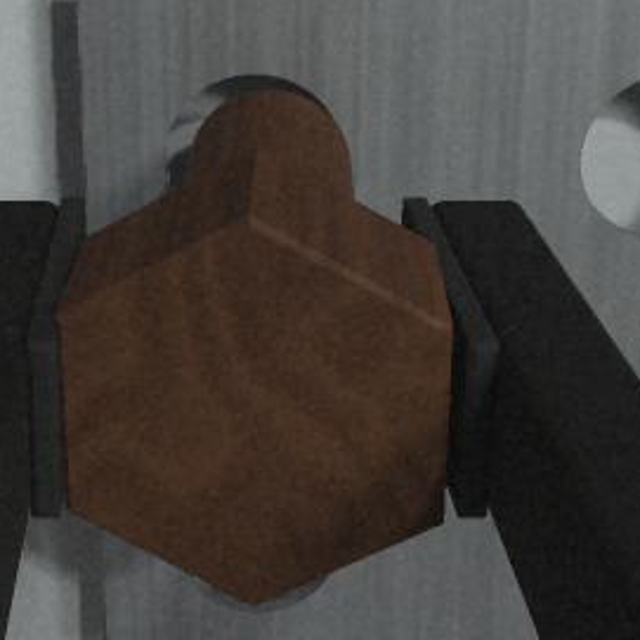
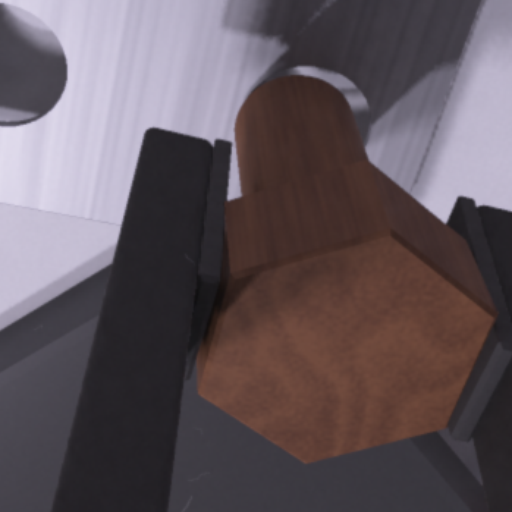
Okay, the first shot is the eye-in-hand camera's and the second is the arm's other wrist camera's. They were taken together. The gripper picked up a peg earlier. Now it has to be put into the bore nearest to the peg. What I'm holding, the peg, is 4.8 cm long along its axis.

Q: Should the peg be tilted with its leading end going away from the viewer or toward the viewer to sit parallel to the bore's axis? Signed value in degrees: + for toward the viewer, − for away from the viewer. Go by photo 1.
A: -1
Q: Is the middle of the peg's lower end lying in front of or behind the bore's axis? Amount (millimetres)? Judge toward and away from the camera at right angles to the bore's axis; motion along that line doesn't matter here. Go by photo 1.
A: 0 mm
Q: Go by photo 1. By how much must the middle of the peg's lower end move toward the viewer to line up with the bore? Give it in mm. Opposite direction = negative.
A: 0
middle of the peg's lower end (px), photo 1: (270, 166)
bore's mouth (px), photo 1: (254, 159)
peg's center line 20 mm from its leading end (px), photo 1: (263, 249)
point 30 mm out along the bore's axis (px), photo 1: (258, 286)
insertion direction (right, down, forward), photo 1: [0.04, -0.29, 0.96]
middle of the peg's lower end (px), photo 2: (294, 129)
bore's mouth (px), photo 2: (304, 127)
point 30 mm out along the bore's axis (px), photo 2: (320, 249)
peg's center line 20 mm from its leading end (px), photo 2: (311, 206)
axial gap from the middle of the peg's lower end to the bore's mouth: 2 mm
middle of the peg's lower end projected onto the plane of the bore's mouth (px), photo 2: (293, 124)
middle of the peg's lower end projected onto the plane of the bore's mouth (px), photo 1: (269, 161)
